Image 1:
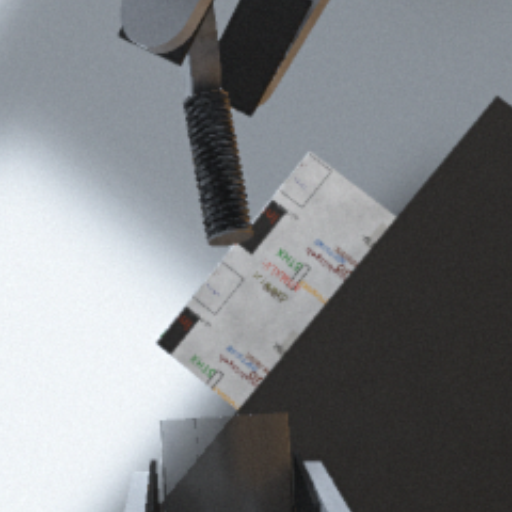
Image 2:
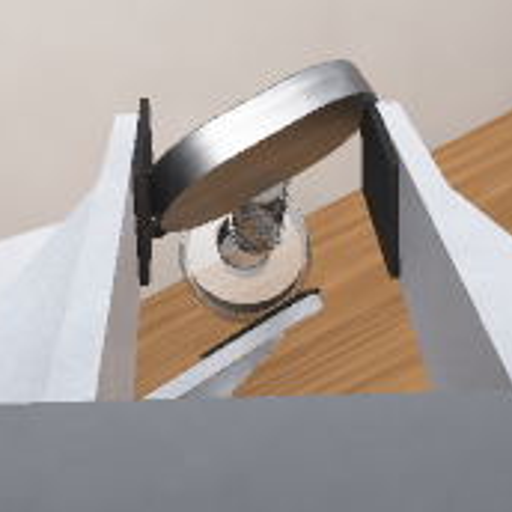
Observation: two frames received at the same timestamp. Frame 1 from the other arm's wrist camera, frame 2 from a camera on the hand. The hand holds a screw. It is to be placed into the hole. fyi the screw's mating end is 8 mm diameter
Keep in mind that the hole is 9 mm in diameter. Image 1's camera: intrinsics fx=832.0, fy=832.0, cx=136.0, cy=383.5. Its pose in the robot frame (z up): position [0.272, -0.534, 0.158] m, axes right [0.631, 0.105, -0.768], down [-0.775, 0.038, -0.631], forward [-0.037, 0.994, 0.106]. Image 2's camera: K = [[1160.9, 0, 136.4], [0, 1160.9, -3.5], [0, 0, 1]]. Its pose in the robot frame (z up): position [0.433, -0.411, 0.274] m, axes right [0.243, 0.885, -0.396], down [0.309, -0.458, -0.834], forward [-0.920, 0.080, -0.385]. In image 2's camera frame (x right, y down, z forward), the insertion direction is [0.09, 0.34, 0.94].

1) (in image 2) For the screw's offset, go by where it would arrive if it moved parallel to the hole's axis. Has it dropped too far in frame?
Yes

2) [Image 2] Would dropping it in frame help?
No

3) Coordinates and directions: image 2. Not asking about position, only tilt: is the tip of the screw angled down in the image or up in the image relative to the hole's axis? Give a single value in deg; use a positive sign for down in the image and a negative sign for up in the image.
7
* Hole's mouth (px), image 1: [222, 416]
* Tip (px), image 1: [230, 239]
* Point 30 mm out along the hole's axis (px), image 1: [211, 233]
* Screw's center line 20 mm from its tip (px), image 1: [210, 124]
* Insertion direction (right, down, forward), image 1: [0.06, 1.00, -0.04]
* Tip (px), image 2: [255, 228]
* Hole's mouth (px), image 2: [244, 239]
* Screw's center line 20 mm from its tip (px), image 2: [257, 184]
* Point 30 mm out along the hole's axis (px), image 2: [243, 209]
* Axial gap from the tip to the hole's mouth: 28.8 mm
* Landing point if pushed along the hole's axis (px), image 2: [254, 255]
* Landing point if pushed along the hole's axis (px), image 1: [241, 415]

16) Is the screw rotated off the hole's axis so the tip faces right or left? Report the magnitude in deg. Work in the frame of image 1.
6 degrees right
